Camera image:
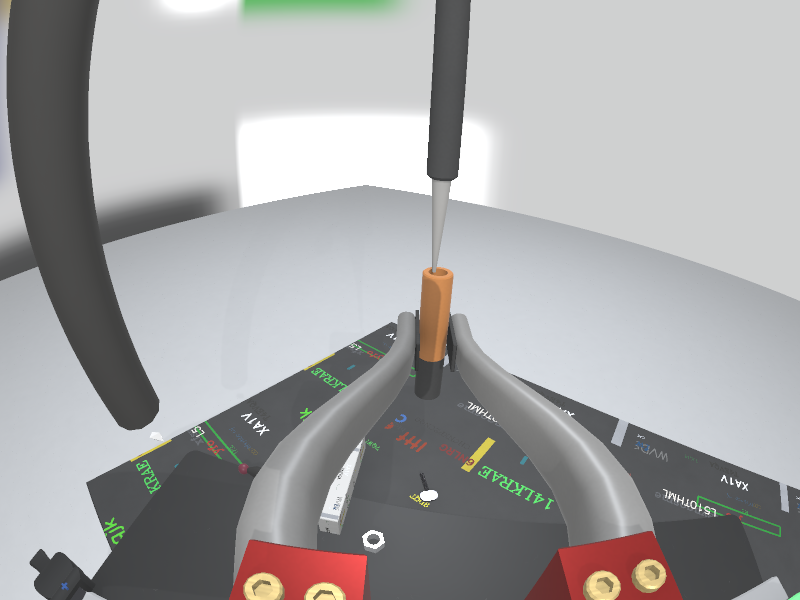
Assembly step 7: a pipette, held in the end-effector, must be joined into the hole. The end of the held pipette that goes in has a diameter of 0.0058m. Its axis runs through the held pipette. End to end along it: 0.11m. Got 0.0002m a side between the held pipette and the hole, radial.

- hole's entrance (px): (438, 272)
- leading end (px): (433, 271)
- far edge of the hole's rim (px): (438, 268)
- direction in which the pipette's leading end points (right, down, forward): [-0.04, 0.85, 0.53]
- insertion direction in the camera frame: [-0.03, 0.89, 0.45]
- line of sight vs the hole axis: 68°
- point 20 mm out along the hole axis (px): (442, 211)
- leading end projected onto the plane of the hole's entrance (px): (433, 272)
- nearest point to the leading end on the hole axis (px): (438, 271)
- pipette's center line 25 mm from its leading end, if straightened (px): (439, 194)

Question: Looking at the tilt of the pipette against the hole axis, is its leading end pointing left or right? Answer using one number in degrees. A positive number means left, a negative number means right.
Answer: 1

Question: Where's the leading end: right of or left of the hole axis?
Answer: left

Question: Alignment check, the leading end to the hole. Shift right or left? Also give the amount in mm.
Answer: 1.4 mm right

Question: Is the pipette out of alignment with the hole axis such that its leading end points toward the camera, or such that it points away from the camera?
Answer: away

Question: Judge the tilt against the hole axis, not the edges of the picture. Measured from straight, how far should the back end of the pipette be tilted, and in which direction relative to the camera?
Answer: 5°, away from the camera
